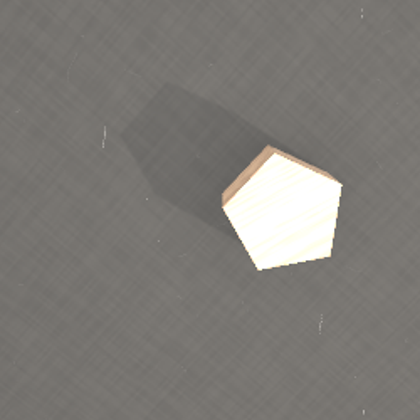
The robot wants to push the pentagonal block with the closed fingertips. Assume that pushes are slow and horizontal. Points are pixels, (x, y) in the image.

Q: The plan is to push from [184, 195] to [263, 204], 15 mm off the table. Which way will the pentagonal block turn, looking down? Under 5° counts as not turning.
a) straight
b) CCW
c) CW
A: a
